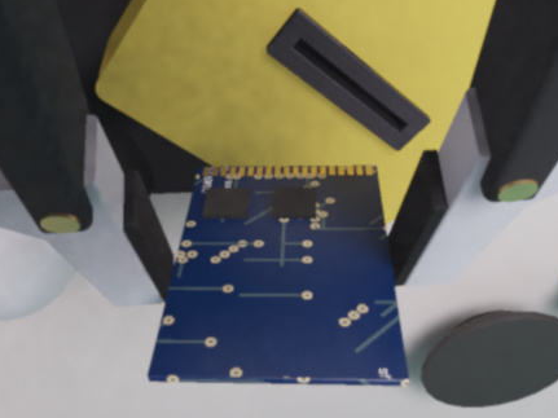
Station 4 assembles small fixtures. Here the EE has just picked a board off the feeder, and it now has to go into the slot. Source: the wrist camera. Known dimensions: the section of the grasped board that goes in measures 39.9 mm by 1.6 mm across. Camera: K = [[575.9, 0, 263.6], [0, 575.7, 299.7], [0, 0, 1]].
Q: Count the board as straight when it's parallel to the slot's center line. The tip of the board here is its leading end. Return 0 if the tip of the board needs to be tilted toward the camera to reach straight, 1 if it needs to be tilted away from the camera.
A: 0
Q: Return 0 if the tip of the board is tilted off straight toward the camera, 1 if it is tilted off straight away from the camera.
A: 1
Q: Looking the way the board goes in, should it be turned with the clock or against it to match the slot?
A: With it
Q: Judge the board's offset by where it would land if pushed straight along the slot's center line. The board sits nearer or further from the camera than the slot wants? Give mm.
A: Nearer, 7.9 mm.
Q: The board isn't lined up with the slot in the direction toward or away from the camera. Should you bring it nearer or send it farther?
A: Farther
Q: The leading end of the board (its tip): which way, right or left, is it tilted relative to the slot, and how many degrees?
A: Right, 5°
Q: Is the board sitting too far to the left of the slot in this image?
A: Yes
